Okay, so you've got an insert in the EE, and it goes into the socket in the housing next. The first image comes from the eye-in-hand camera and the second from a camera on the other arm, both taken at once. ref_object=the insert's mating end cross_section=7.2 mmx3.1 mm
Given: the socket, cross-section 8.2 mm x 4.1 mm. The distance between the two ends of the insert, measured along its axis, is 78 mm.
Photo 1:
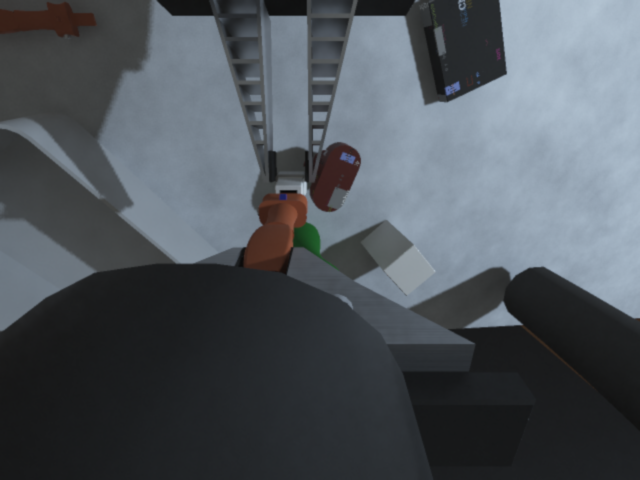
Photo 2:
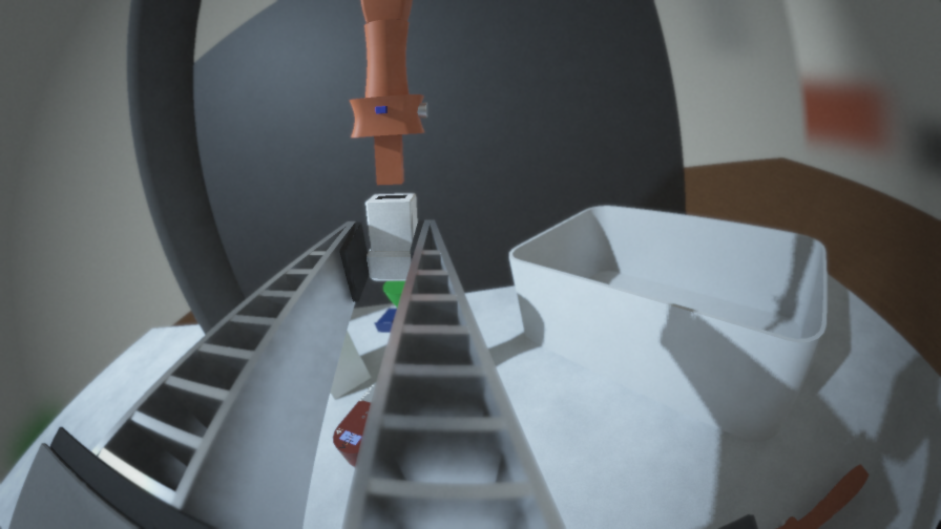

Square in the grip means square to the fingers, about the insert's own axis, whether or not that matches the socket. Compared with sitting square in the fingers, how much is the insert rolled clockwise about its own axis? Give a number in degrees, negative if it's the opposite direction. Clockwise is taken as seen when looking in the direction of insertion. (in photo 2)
0
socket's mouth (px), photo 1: [288, 194]
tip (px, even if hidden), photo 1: [287, 196]
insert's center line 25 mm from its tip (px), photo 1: [282, 215]
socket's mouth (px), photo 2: [391, 197]
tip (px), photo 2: [390, 183]
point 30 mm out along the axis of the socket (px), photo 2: [386, 90]
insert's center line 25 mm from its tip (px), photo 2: [386, 94]
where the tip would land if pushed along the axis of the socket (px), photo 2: [391, 197]
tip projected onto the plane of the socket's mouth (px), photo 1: [288, 194]
